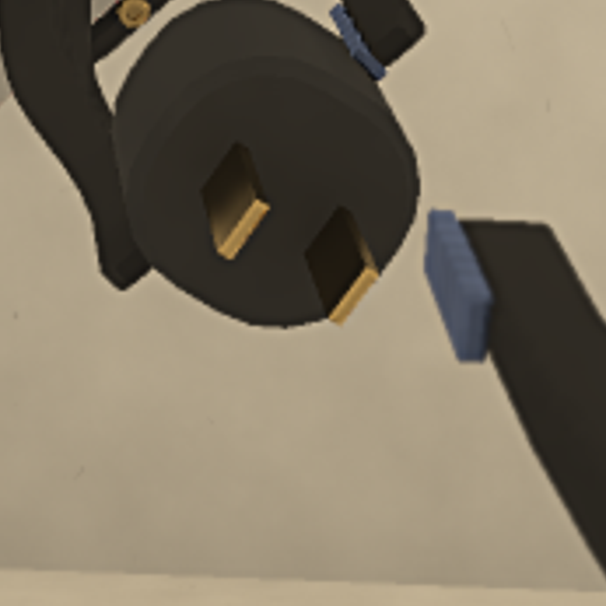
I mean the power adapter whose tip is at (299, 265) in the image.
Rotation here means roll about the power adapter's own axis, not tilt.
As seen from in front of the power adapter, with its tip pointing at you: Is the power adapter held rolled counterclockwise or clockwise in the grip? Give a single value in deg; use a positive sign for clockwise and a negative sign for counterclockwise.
-14
